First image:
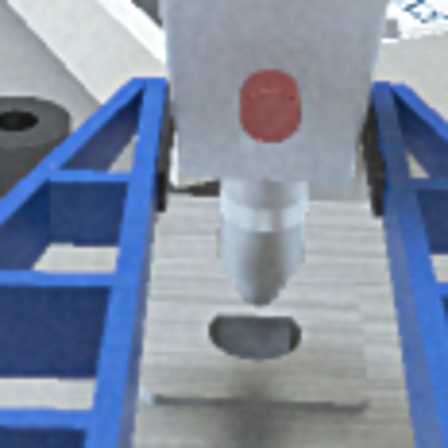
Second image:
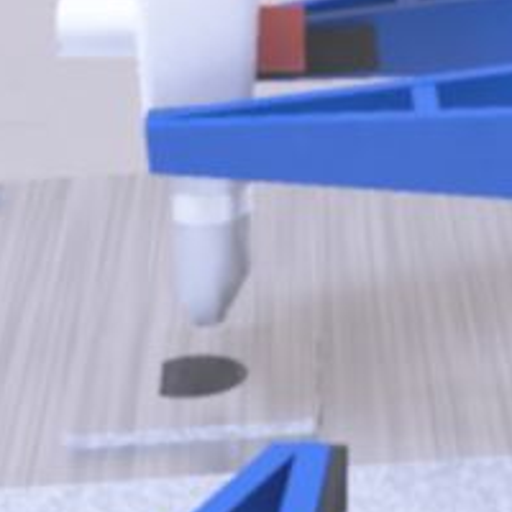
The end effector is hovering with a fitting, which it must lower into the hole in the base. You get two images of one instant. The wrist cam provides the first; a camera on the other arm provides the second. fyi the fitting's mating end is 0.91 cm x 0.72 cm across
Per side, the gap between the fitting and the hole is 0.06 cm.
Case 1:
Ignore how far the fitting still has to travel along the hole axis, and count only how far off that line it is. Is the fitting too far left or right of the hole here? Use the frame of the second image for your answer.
right
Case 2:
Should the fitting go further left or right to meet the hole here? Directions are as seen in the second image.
left
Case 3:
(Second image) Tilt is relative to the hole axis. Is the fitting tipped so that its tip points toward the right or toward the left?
Its tip points toward the left.
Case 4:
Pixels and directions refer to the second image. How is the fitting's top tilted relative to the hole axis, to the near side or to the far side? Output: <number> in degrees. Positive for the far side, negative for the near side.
0
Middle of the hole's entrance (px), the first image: (254, 332)
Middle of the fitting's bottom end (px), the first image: (259, 295)
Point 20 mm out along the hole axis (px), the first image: (262, 172)
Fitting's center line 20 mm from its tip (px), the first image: (266, 137)
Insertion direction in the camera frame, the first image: [-0.02, 0.93, 0.36]
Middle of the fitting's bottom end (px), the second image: (204, 320)
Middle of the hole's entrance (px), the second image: (194, 376)
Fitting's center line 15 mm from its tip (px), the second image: (201, 171)
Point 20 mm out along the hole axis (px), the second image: (177, 180)
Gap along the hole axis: 0.56 cm
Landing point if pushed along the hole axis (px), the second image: (208, 374)
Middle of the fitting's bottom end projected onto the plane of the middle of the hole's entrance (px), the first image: (257, 339)
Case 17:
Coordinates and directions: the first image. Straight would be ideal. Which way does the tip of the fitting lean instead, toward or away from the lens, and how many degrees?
Away from the lens, 4°
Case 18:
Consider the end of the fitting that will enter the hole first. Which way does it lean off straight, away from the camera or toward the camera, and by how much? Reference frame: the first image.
Away from the camera, 4°
